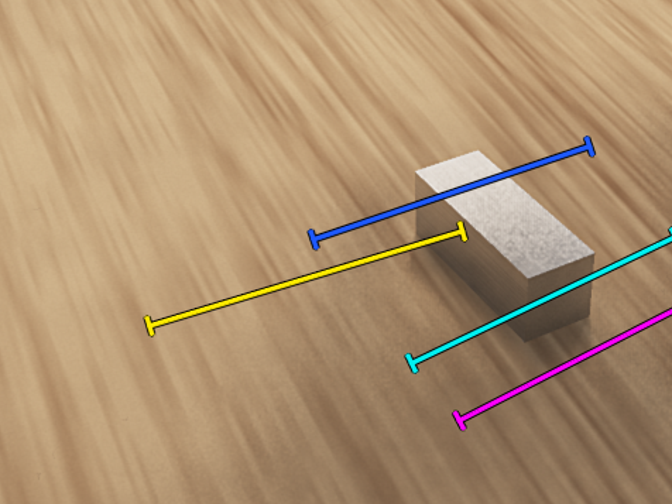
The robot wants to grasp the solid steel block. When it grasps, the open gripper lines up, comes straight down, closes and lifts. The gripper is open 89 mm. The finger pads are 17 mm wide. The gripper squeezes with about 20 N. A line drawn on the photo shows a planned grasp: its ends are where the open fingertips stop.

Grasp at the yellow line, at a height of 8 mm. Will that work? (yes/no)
no
